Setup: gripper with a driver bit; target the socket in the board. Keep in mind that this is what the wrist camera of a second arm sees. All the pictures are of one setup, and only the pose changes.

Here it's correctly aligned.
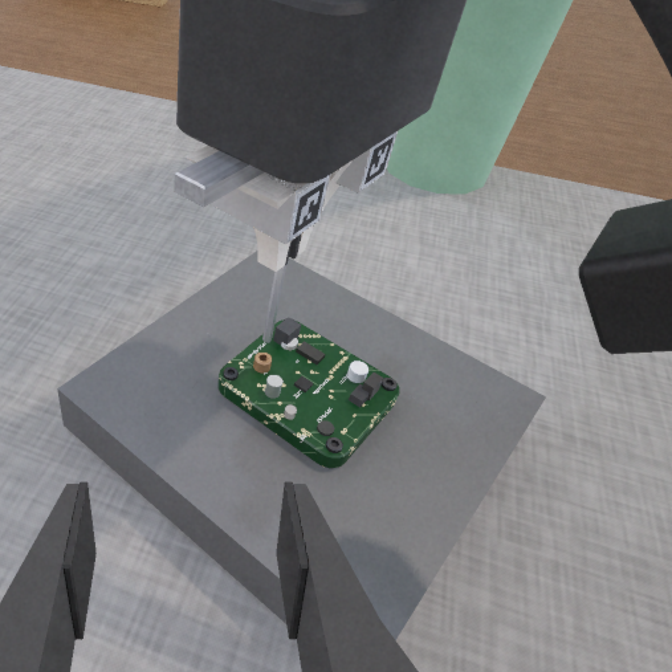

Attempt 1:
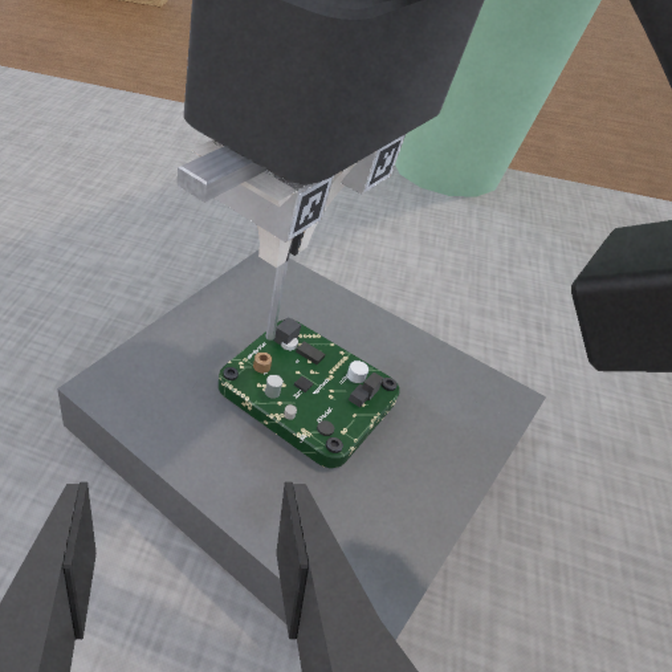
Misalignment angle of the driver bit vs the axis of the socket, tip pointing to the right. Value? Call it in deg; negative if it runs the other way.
+1
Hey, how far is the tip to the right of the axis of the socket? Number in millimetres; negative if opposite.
+1.0
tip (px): (270, 337)

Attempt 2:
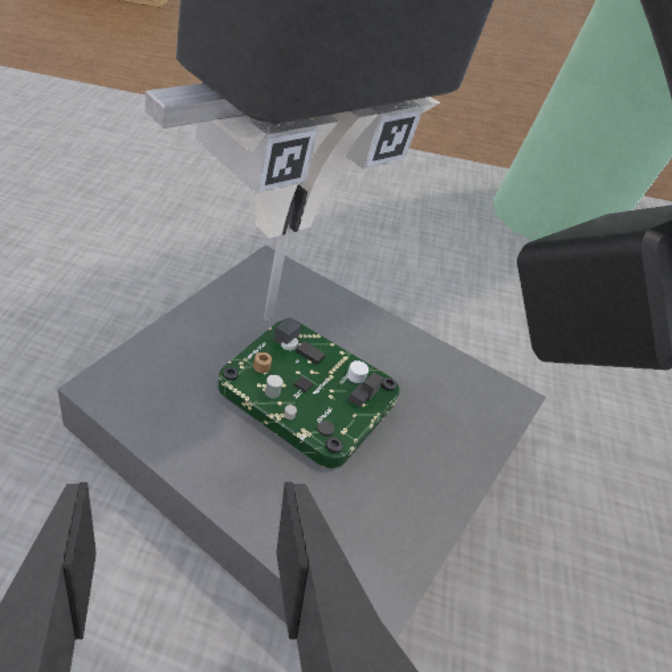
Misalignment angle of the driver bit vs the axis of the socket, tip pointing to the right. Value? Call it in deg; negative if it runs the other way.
0
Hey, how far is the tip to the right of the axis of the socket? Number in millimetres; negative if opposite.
-1.2
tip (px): (267, 318)

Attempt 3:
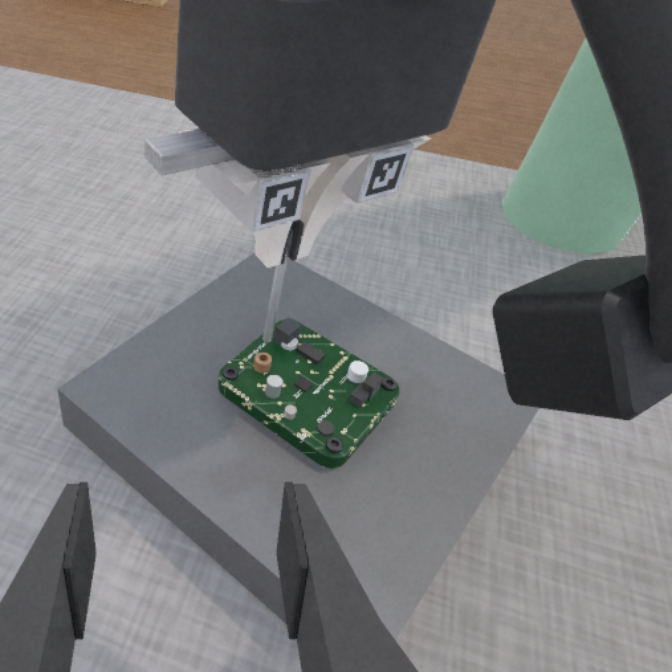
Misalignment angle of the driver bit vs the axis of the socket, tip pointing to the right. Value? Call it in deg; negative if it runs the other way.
0
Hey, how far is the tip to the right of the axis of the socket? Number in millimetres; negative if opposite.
0.0
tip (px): (266, 339)

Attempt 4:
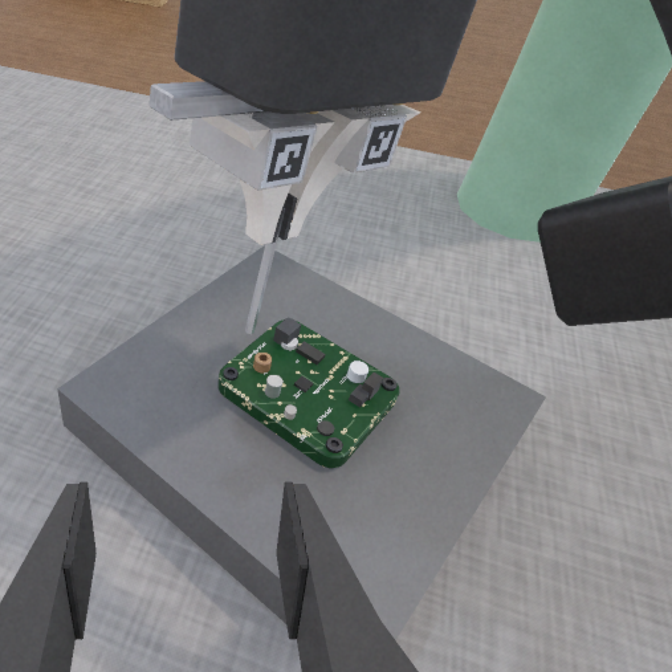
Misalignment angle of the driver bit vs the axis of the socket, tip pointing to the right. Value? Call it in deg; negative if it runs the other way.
-4
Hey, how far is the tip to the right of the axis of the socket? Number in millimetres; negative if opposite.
-7.2
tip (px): (249, 331)

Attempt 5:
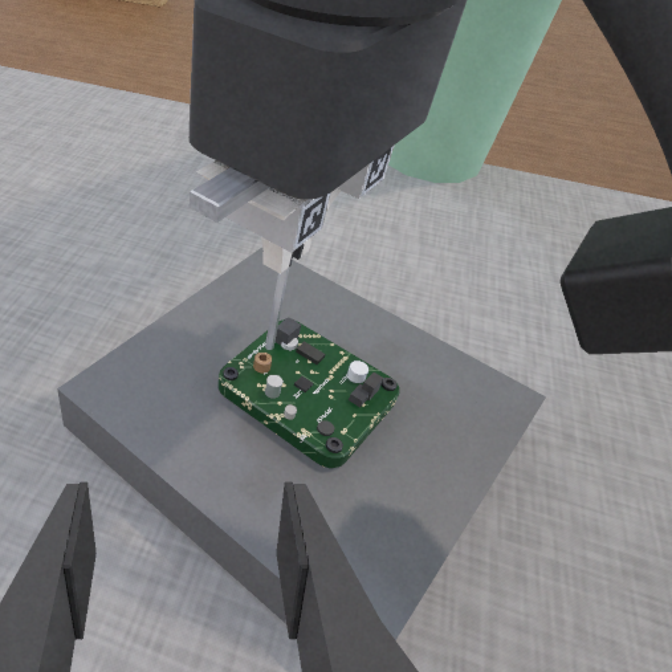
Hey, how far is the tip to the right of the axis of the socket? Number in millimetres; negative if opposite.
+1.5
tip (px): (269, 347)
